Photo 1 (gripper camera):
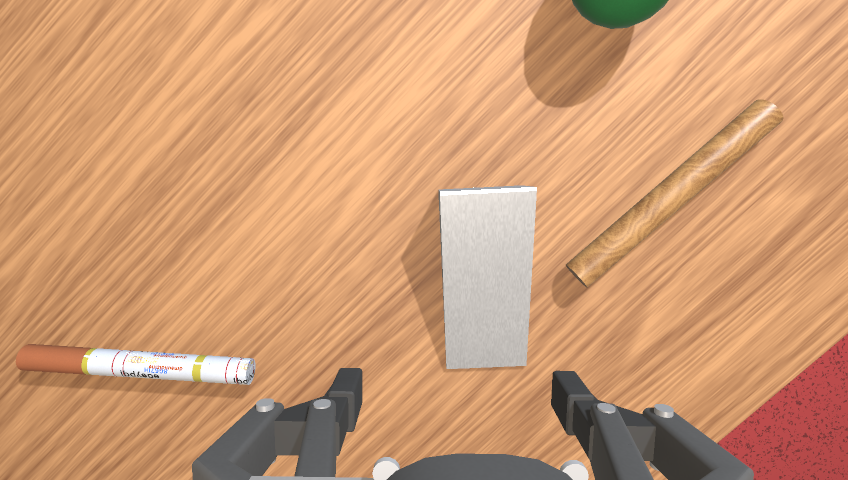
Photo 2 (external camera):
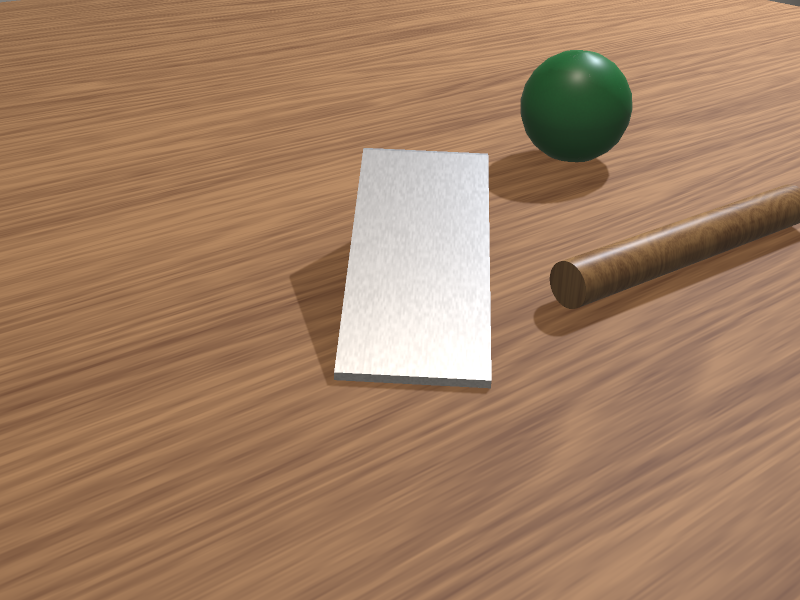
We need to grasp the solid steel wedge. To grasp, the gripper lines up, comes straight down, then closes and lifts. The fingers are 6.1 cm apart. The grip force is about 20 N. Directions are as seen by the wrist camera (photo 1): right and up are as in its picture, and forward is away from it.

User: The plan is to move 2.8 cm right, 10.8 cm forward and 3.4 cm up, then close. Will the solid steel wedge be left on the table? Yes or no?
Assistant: Yes
